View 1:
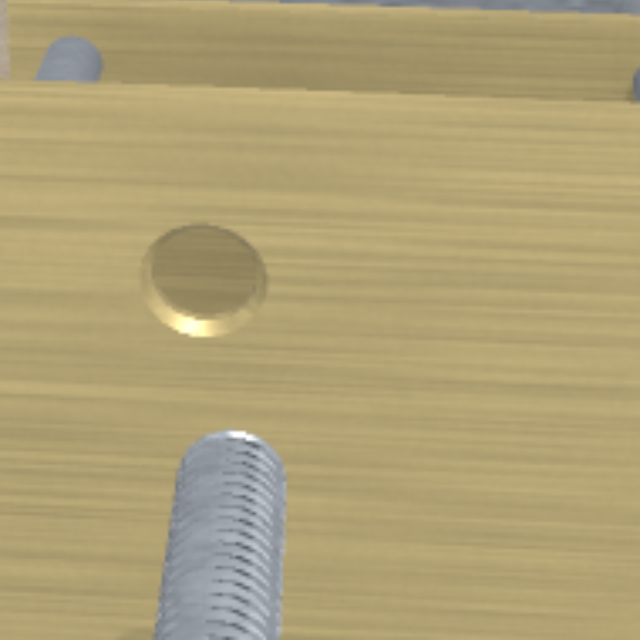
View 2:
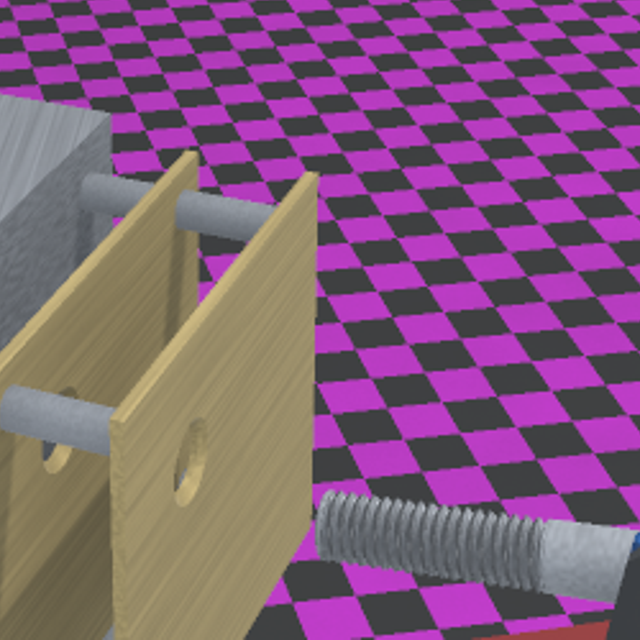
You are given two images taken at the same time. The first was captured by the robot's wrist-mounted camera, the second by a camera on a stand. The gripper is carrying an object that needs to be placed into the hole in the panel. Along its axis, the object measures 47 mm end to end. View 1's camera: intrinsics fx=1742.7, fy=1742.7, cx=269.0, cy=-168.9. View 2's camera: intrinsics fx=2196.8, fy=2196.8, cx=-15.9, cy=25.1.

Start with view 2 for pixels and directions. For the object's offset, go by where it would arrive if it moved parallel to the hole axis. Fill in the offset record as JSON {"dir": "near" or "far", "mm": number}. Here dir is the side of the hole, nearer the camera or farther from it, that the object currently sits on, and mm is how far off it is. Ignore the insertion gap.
{"dir": "far", "mm": 7}
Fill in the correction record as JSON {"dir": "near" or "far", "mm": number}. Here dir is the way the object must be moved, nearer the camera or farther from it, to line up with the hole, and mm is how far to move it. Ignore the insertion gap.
{"dir": "near", "mm": 7}
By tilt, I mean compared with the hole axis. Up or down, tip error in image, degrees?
Down 5.7°
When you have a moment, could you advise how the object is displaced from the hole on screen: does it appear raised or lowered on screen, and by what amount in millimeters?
Lowered, 3 mm
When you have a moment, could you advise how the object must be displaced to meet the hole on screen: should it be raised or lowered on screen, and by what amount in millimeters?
Raised, 3 mm
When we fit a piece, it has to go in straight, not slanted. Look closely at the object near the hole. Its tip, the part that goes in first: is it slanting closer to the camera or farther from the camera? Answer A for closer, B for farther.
B
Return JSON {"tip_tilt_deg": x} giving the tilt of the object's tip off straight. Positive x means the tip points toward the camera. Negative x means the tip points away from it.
{"tip_tilt_deg": -2.1}
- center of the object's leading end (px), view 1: [232, 476]
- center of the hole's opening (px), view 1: [203, 280]
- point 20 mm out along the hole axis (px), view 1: [173, 447]
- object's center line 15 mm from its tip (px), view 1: [219, 615]
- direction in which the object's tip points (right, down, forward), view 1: [0.03, -0.22, 0.98]
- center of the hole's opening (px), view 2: [191, 461]
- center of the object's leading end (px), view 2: [324, 524]
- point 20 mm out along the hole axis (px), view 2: [365, 503]
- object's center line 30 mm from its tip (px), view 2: [601, 563]
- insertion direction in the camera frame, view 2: [-0.89, -0.14, 0.43]
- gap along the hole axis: 14 mm
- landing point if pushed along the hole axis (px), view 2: [202, 494]
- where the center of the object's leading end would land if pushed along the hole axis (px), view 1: [247, 354]
